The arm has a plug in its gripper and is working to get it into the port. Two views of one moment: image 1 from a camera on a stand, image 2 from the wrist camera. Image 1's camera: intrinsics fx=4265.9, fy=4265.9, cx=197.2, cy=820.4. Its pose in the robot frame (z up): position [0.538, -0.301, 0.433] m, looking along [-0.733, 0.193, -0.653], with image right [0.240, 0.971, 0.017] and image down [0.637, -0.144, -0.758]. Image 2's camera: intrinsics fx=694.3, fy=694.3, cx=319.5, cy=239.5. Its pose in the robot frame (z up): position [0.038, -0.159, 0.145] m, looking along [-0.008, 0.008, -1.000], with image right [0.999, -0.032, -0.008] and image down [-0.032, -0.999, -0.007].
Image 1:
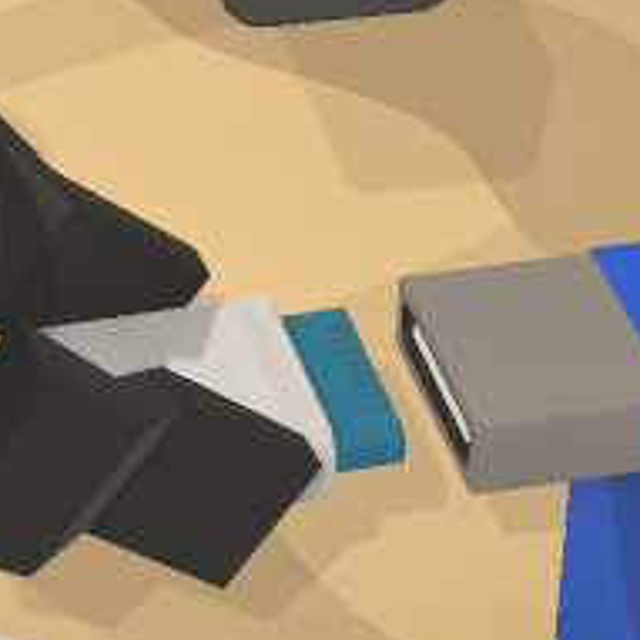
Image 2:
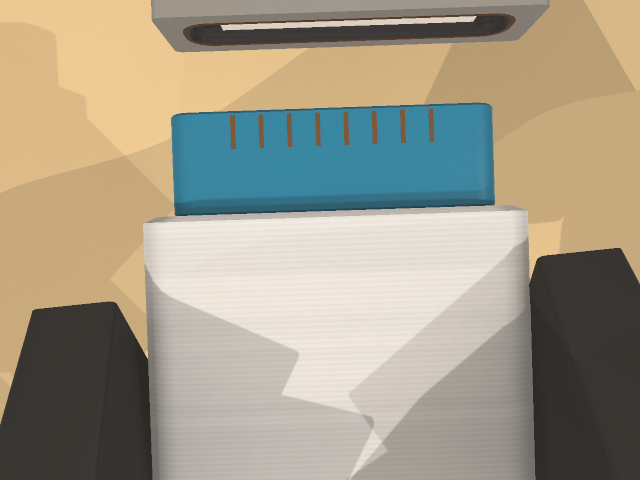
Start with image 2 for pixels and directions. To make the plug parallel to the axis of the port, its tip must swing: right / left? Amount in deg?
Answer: 0°
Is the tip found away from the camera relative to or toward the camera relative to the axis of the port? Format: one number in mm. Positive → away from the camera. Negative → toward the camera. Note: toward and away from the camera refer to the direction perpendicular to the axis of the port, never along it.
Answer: 0.0
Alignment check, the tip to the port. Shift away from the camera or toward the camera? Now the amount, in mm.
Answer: 0.0 mm
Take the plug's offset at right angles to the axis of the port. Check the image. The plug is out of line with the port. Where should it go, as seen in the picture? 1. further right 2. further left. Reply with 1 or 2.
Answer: 1
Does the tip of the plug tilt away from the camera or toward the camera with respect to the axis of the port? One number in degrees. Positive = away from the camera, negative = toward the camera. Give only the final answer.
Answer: -2
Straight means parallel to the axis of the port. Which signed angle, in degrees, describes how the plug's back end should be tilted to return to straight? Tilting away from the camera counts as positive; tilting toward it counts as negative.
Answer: -2°
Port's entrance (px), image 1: (435, 383)
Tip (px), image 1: (373, 383)
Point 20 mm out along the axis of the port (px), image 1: (304, 400)
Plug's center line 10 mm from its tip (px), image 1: (307, 393)
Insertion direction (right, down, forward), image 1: [0.97, -0.14, 0.19]
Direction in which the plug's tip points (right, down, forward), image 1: [0.97, -0.16, 0.18]
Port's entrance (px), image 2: (348, 30)
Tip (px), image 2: (331, 112)
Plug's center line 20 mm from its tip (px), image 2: (337, 294)
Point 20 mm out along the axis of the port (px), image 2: (354, 212)
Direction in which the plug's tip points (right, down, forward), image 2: [-0.03, -1.00, -0.02]
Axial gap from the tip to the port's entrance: 8.9 mm
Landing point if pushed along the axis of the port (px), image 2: (328, 31)
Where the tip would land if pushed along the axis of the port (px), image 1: (430, 376)
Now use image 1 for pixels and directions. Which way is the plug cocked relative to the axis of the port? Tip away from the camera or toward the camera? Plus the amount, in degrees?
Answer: Toward, 1°
